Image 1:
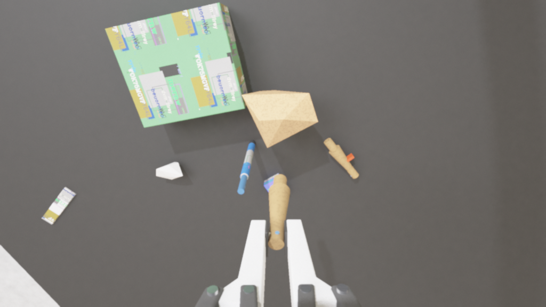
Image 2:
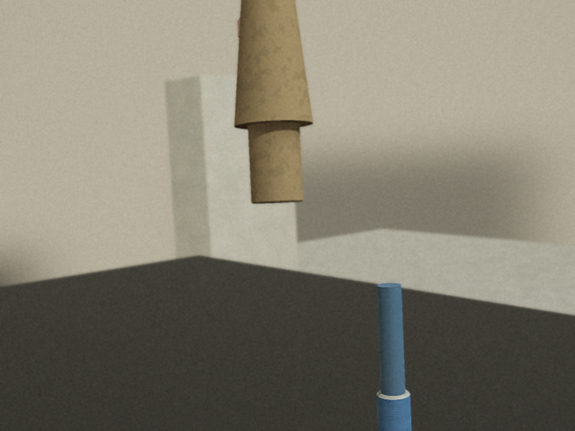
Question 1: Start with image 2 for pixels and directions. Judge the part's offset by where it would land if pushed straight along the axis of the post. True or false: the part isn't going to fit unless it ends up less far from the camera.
False
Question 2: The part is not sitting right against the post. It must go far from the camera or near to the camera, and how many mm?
Far from the camera, by 38.4 mm.
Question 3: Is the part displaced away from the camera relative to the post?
No
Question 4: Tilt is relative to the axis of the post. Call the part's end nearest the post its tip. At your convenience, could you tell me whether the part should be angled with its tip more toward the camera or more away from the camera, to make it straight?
Away
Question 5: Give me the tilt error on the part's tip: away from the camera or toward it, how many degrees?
Toward the camera, 6°
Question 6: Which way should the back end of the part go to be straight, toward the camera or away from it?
Toward the camera, by 6°.
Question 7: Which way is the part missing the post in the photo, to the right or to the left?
It's missing it to the left.
